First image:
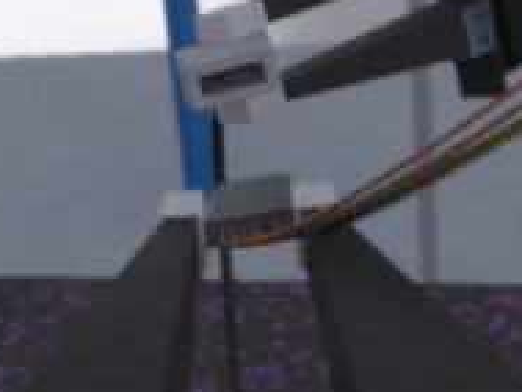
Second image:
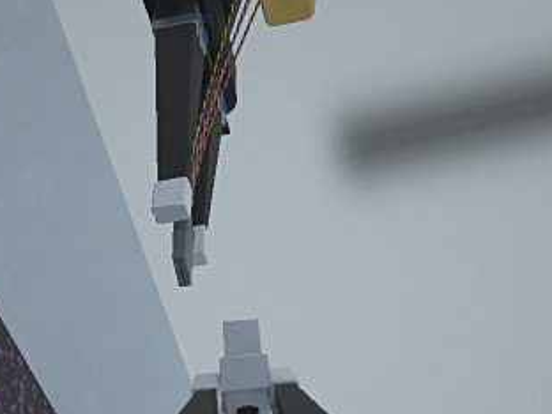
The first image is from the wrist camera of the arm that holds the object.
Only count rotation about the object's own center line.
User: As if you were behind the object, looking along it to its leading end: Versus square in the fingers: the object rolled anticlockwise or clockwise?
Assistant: Anticlockwise
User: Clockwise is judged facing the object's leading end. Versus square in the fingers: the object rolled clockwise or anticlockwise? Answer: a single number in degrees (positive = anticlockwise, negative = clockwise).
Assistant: -8
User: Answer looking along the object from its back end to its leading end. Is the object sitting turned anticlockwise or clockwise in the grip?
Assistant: Anticlockwise
